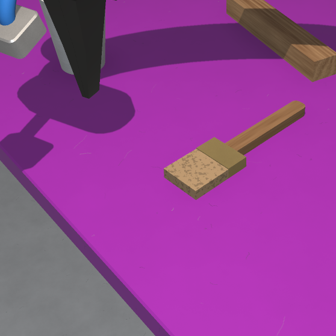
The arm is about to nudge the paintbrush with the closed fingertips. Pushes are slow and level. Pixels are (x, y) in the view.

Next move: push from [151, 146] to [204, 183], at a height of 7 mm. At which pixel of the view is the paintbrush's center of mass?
[231, 150]

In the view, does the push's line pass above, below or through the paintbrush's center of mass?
Below it

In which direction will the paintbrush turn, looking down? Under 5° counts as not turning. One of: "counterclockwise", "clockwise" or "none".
counterclockwise
